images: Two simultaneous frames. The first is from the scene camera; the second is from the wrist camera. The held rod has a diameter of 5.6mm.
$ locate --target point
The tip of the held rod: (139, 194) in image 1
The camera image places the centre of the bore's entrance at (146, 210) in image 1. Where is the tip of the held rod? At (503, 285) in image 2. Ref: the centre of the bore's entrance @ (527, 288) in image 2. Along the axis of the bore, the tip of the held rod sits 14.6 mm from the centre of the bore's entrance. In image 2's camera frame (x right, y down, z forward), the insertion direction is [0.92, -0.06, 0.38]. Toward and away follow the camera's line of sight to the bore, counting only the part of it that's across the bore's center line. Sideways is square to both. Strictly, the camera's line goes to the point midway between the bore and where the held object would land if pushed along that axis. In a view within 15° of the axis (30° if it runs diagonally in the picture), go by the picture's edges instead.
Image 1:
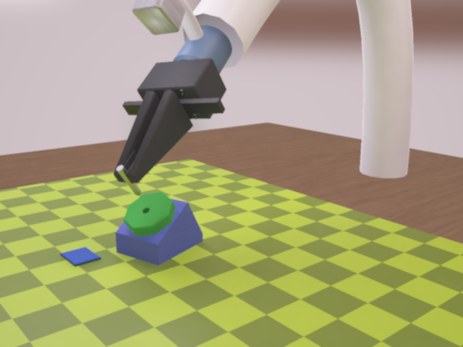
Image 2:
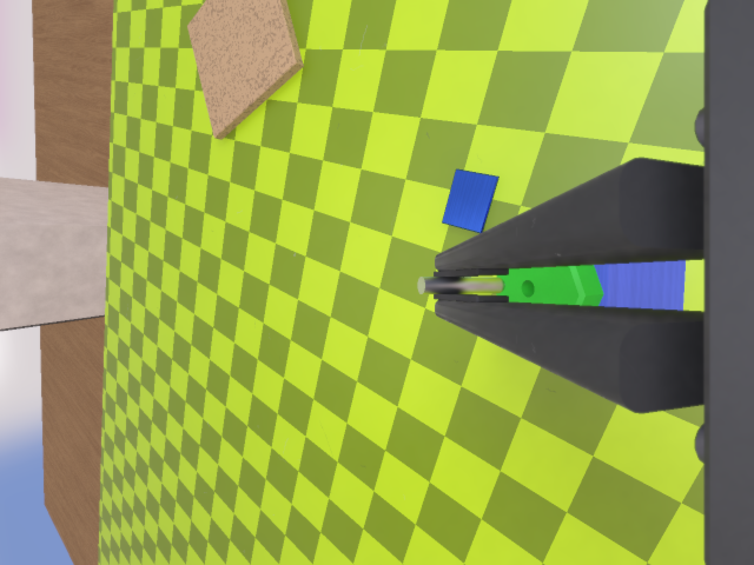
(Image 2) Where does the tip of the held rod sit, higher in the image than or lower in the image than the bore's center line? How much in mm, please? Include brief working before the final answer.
Tip at (503, 285), bore at (527, 288)
Gap along the axis ≈ 14.6 mm
Pushed straight in, it lands at (536, 282)
Its miss has a component of 5.1 px toward the top of the picture
Scale that way ≈ 2.79 px/mm
Offset = 5.1 / 2.79 = 1.8 mm
So: higher, 1.8 mm
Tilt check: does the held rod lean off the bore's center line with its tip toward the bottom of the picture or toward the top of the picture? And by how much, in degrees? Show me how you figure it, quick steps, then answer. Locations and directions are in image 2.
Tip at (503, 285)
30 mm back along its center line: (422, 285)
If it were straight, that would be at (426, 291)
The difference has a component of 6.5 px toward the top of the picture
At about 3.2 px/mm, that's 6.5 / 3.2 = 2.0 mm
Its back end leans asin(2.0 / 30) = 4° that way, so its tip points toward the bottom of the picture
So: down, 4°
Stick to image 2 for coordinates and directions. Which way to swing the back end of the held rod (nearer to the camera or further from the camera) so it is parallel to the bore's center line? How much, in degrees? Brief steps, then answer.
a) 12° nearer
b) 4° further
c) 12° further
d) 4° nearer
Tip at (503, 285)
30 mm back along its center line: (422, 285)
If it were straight, that would be at (426, 291)
The difference has a component of 3.4 px further from the camera
At about 1.6 px/mm, that's 3.4 / 1.6 = 2.1 mm
Its back end leans asin(2.1 / 30) = 4° that way, so its tip points nearer to the camera
So: d
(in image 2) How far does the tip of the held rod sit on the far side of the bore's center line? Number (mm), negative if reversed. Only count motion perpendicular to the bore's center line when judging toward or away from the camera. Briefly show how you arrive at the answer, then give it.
Image 2: tip at (503, 285), bore at (527, 288)
Image 1: tip at (139, 194), bore at (146, 210)
Let g be the gap along the axis, d the offset away from image 2's camera, and s the offset downward in image 2
s ≈ -1.8 mm
In image 2 it looks 7.5 mm out along the axis: 0.72 g + 0.7 d + 0.01 s = 7.5
In image 1 it looks 13.8 mm out along the axis: 0.77 g - 0.43 d - 0.48 s = 13.8
Solving: g = 14.5 mm, d = -4.2 mm
So: -4.2
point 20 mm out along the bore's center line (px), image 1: (136, 193)
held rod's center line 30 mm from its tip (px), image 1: (120, 168)
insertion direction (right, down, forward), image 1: [0.27, 0.71, 0.65]
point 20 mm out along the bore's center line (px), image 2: (483, 292)
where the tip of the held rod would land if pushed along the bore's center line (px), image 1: (146, 206)
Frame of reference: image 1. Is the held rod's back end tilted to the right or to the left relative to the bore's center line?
left
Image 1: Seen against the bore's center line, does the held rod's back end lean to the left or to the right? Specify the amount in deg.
left, 6°
